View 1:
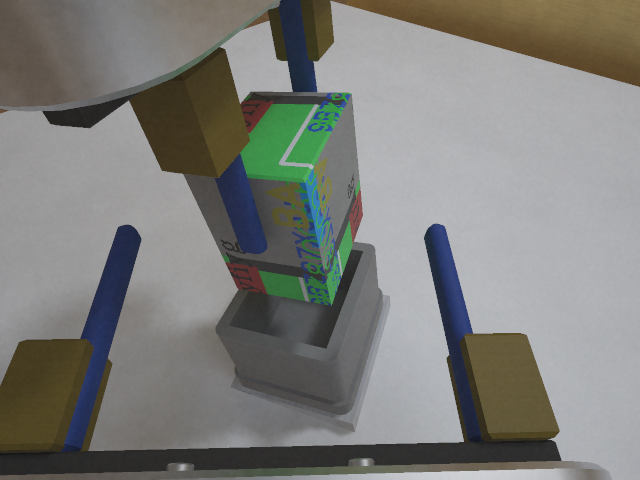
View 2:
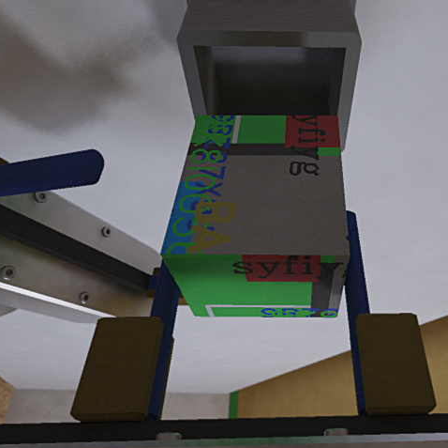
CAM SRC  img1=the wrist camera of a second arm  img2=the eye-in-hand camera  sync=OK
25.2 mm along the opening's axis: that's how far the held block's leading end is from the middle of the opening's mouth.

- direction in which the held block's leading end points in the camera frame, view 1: [0.14, 0.69, 0.71]
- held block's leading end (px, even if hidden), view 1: [304, 251]
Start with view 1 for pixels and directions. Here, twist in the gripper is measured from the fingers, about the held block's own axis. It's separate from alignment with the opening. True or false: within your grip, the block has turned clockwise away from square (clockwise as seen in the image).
False
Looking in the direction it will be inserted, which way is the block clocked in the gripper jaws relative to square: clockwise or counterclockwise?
Counterclockwise
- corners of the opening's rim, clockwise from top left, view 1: [279, 238], [363, 251], [326, 348], [228, 325]
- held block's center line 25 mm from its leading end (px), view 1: [292, 206]
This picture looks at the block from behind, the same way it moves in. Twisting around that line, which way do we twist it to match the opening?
Clockwise.
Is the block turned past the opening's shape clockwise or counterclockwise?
counterclockwise
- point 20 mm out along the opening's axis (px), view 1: [291, 256]
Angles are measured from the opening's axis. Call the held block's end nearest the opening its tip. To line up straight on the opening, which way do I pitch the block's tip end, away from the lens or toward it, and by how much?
Toward the lens, 2°
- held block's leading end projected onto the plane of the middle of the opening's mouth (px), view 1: [313, 289]
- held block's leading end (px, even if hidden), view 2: [271, 155]
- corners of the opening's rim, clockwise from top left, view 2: [193, 45], [346, 47], [333, 145], [212, 145]
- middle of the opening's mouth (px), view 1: [299, 286]
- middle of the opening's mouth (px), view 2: [272, 101]
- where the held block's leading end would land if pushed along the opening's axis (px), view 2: [272, 116]
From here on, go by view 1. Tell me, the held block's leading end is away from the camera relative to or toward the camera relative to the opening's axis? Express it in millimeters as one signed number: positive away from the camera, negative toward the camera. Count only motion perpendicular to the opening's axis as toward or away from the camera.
-4
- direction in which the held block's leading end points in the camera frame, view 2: [0.01, -0.80, 0.60]
